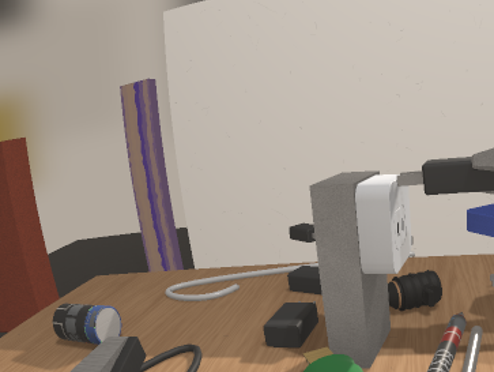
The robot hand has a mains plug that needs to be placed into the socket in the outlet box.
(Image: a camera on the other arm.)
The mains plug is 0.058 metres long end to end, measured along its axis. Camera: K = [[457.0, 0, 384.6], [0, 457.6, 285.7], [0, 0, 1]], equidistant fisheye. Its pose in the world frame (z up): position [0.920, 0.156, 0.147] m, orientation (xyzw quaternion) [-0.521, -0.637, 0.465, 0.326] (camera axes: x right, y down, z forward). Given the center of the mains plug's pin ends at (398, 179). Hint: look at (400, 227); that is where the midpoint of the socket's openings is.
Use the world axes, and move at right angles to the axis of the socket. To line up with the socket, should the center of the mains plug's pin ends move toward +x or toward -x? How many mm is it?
Hard to tell from this view: probably between 3.0 mm -x and 8.0 mm +x. I'd look again from closer, or from another side.
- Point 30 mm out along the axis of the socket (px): (450, 227)

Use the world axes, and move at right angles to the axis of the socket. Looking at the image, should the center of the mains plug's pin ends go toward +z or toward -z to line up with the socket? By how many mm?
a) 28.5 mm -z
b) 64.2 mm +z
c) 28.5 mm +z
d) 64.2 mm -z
a

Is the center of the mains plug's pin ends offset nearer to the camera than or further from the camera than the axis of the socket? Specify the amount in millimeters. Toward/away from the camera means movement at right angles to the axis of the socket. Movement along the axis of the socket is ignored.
Can't tell exactly from this view: probably between 17.0 mm nearer and 2.0 mm nearer. A closer look or another angle would help.
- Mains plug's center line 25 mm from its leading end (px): (441, 175)

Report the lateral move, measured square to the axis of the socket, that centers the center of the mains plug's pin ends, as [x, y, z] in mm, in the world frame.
[-0.1, 0.0, -28.5]

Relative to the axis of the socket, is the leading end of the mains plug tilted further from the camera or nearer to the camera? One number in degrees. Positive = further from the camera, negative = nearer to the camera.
-3
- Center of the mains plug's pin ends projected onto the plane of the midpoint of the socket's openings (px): (397, 179)
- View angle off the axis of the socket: 77°

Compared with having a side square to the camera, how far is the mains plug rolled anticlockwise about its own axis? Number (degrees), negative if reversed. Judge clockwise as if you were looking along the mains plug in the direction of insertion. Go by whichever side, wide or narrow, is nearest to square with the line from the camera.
7

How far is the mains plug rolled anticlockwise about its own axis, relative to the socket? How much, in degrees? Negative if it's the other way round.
0
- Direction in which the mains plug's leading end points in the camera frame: [-0.98, 0.05, 0.21]

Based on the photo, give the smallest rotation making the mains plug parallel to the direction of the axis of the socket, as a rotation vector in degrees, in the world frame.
[-3, 0, -4]

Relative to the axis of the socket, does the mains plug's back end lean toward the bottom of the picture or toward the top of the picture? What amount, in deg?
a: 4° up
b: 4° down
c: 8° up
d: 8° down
a

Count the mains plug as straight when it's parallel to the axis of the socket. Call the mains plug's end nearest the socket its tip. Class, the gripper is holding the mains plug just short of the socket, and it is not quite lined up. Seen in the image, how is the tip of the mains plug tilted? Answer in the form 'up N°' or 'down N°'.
down 4°

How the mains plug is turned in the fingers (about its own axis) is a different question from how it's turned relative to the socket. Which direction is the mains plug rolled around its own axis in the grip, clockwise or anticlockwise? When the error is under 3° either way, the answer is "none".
Anticlockwise
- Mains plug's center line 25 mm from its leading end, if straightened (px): (441, 178)
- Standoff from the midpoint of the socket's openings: 0.7 mm
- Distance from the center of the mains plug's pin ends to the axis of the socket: 28.5 mm
